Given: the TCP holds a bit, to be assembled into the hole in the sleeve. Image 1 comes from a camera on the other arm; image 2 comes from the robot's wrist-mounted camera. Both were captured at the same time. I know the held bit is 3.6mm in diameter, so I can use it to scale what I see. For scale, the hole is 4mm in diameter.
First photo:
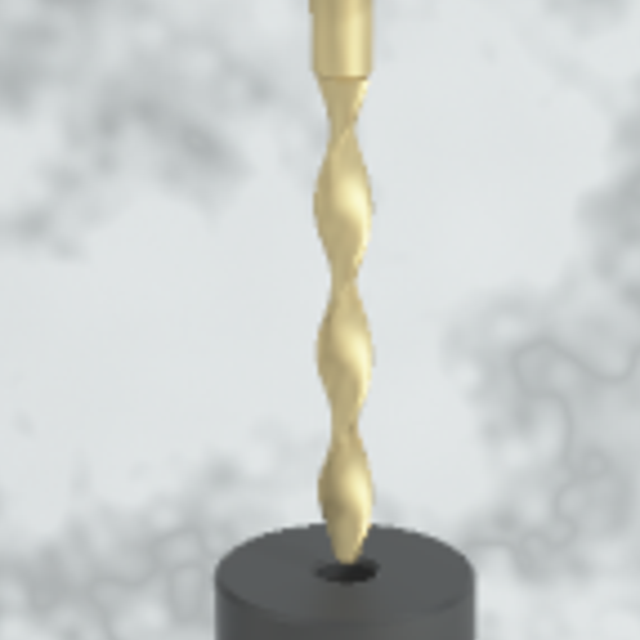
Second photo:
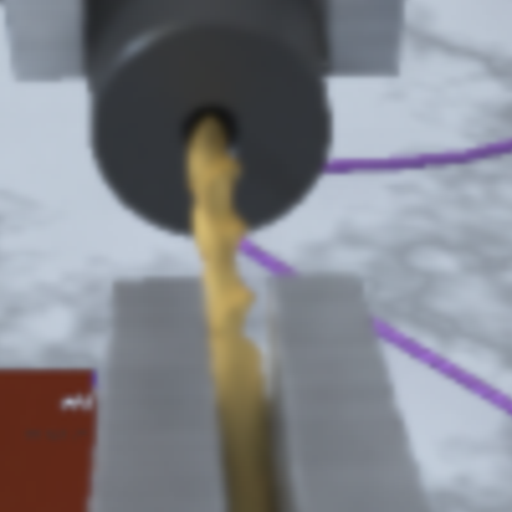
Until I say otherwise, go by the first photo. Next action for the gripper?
It's lined up and straight, so guide it straight in.
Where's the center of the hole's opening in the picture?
(345, 569)
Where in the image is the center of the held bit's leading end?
(345, 552)
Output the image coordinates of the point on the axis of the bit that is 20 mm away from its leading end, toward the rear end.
(343, 245)
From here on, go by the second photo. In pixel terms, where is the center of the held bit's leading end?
(212, 141)
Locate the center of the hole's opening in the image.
(211, 134)
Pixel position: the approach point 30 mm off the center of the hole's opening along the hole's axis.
(232, 348)
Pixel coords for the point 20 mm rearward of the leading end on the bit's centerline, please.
(225, 279)
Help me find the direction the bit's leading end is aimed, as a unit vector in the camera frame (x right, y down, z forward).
[-0.12, -0.59, 0.80]
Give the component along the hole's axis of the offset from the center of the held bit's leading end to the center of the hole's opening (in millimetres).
1
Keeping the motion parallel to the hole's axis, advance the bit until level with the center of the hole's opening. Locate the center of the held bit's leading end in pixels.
(211, 134)
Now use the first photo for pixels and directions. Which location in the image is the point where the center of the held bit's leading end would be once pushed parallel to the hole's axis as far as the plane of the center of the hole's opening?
(345, 569)
